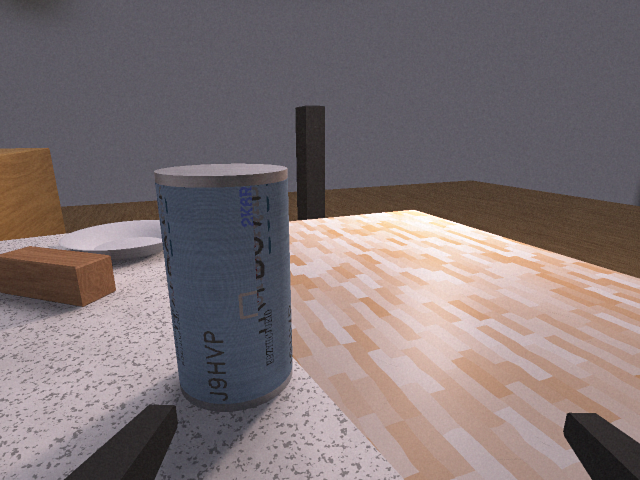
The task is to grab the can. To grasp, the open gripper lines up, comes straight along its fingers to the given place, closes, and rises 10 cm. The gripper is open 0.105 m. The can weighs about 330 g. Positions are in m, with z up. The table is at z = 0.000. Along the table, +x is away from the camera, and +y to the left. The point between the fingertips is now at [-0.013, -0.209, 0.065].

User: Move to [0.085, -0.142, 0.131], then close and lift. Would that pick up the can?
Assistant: No

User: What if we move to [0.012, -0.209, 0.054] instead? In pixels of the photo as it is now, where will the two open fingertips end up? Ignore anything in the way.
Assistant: [205, 392] and [514, 398]

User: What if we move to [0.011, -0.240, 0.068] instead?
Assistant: [292, 356] and [614, 361]

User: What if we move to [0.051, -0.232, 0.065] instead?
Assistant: [282, 310] and [526, 312]

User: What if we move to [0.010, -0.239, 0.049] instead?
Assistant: [292, 406] and [603, 412]

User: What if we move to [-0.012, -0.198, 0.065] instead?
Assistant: [135, 412] and [518, 419]

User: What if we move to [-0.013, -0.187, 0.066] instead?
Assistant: [93, 412] and [479, 420]
